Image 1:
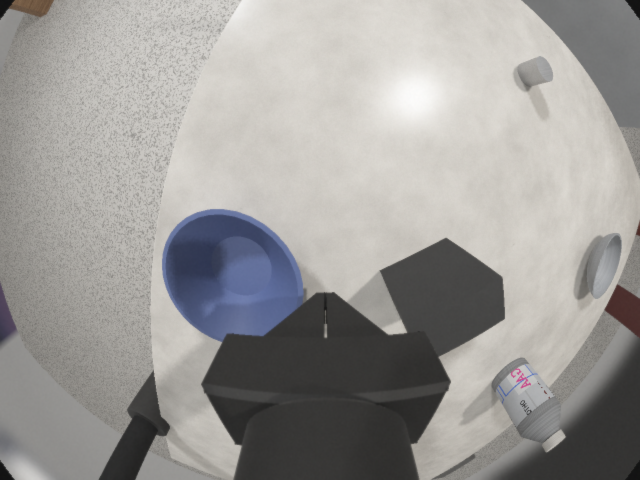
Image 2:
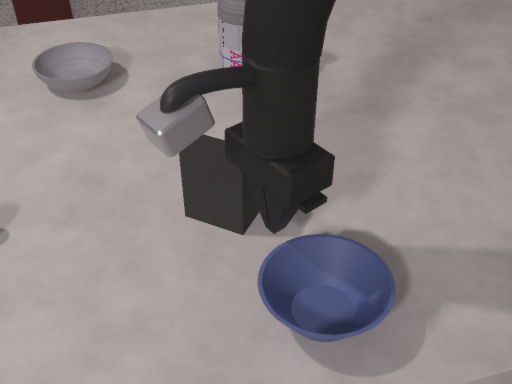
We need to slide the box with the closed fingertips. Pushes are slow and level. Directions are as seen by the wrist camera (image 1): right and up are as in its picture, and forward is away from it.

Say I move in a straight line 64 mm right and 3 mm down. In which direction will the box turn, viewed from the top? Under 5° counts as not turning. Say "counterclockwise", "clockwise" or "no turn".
no turn

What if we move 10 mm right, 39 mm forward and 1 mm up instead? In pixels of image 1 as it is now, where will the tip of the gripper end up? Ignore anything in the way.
(337, 286)

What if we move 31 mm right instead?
(373, 299)

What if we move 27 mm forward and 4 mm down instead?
(324, 295)
